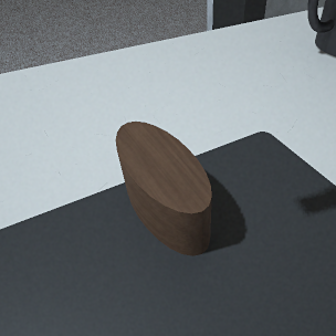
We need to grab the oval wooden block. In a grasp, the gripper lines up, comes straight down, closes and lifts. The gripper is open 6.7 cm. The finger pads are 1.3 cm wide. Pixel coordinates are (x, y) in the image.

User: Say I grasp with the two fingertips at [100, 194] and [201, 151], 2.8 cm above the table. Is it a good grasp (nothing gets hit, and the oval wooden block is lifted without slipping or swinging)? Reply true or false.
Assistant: true
